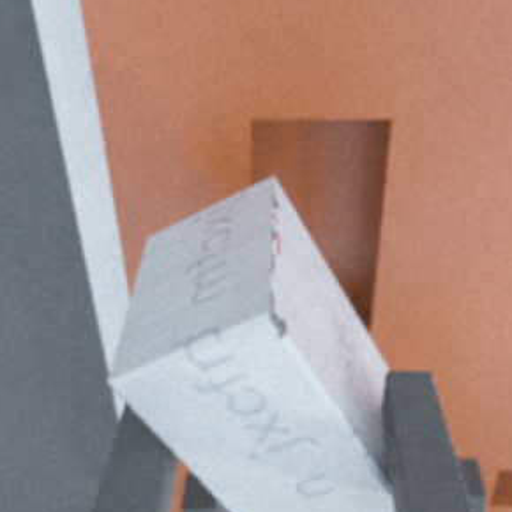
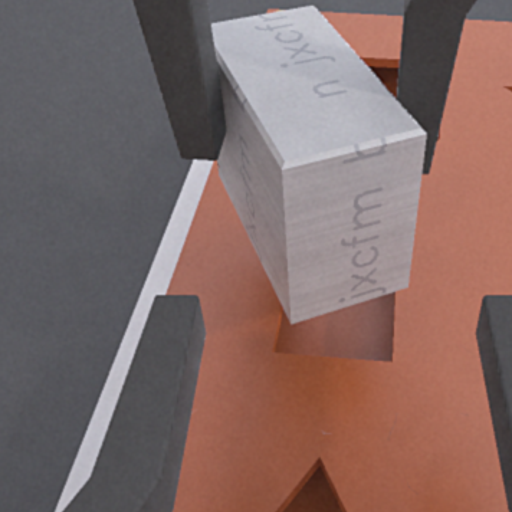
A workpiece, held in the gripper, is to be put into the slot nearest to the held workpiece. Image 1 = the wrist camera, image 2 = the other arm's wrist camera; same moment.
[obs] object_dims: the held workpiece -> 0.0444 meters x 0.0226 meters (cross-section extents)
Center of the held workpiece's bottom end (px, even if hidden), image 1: (278, 307)
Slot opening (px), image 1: (316, 238)
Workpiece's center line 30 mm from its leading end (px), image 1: (277, 437)
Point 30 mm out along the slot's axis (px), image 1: (324, 341)
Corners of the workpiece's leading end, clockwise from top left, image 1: (154, 237), (271, 179), (384, 368), (283, 407)
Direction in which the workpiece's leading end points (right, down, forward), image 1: [0.00, -0.63, 0.78]
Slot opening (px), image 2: (342, 273)
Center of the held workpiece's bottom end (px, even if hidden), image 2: (305, 229)
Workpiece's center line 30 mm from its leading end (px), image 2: (301, 97)
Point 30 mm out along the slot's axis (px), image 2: (344, 162)
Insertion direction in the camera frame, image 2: [-0.01, 0.70, 0.71]
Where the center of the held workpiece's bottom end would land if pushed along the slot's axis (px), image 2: (307, 284)
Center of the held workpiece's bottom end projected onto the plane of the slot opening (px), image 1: (278, 256)
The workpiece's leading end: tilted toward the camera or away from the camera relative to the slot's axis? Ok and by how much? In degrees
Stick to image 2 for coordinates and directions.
0°
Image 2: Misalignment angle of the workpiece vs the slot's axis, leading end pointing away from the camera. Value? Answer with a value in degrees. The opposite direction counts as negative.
0
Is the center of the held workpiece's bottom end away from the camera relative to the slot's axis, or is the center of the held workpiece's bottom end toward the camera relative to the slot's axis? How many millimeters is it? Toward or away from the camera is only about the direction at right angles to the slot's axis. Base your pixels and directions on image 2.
Toward, 3 mm
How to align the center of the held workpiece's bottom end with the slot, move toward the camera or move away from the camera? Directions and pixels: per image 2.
Away
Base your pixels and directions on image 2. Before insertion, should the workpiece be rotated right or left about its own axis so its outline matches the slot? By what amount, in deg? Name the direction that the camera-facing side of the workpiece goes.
Left, 28°
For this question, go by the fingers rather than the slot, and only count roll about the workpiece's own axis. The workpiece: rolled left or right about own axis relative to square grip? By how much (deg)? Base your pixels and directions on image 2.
Right, 28°
